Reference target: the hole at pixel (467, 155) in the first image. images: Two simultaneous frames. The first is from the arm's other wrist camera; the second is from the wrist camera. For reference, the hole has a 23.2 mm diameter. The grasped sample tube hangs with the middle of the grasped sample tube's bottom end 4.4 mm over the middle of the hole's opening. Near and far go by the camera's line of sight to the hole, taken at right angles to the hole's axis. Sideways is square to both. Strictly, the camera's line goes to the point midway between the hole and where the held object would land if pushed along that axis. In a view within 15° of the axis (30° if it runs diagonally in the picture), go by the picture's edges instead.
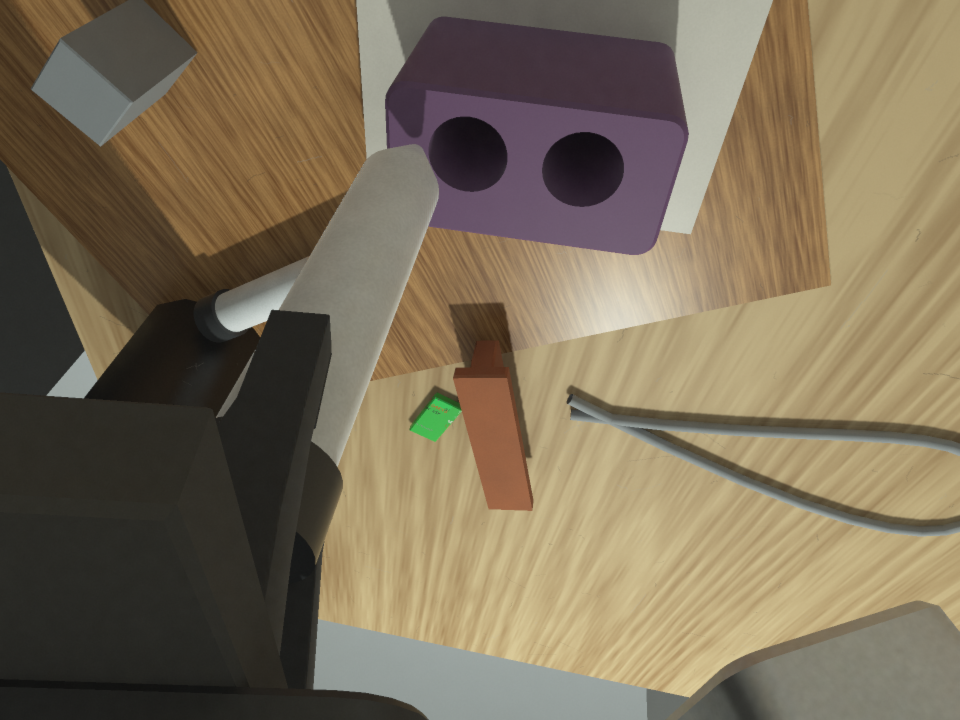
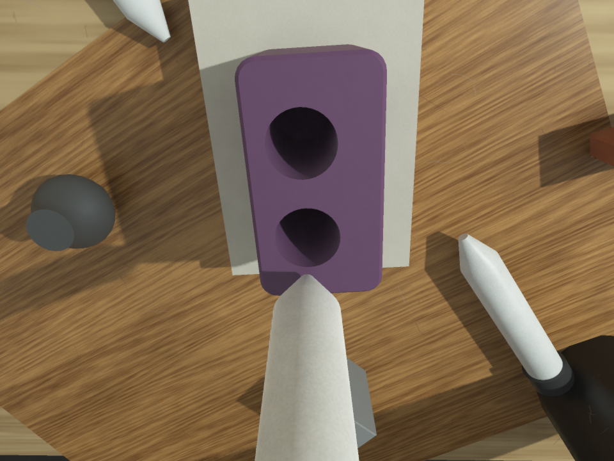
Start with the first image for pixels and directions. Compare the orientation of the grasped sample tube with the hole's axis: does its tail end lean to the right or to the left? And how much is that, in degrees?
0.0°
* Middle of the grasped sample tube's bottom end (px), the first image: (415, 152)
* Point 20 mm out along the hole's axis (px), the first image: (455, 190)
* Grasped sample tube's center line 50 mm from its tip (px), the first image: (367, 254)
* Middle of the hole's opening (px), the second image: (307, 238)
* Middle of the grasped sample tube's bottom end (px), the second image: (307, 280)
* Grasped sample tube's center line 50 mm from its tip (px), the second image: (307, 390)
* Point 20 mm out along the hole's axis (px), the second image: (307, 268)
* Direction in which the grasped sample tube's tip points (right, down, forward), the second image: [0.00, -0.43, 0.90]
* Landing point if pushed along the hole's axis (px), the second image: (307, 274)
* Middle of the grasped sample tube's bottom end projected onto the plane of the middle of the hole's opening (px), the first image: (418, 145)
